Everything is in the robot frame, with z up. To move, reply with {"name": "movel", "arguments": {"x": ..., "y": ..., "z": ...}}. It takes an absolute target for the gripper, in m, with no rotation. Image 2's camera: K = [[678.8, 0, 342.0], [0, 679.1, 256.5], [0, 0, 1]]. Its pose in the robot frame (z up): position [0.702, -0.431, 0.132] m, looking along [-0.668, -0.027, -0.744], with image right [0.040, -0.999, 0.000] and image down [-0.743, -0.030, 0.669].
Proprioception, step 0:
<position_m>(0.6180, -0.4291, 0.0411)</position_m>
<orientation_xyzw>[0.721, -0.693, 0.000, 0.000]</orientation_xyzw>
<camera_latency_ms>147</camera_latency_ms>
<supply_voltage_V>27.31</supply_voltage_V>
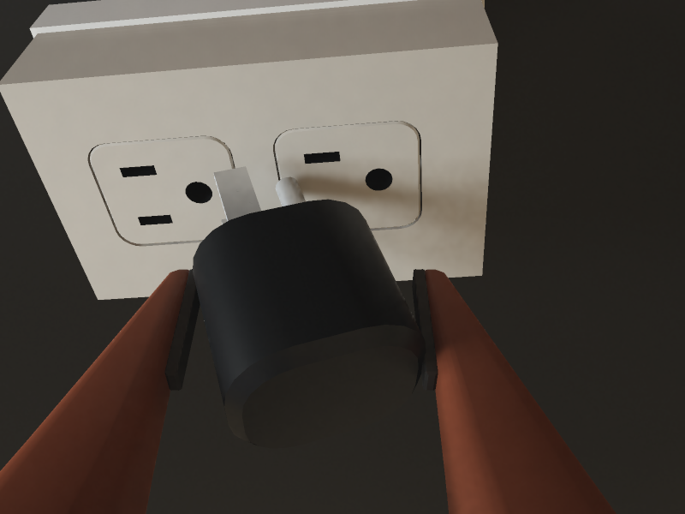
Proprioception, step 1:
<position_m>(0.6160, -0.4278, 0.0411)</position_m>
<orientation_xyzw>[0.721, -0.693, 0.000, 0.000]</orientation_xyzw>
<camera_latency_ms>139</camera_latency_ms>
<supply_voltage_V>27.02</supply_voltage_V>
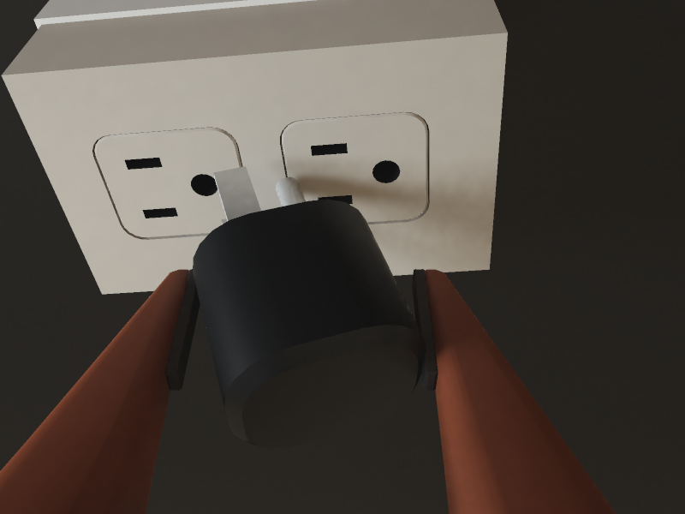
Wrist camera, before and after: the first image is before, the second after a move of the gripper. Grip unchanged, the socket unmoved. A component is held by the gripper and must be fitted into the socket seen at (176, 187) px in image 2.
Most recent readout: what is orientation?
[0.721, -0.693, 0.000, 0.000]
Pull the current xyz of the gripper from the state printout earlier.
(0.6160, -0.4278, 0.0411)
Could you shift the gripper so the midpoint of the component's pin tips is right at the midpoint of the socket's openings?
{"name": "movel", "arguments": {"x": 0.6142, "y": -0.4107, "z": 0.0385}}
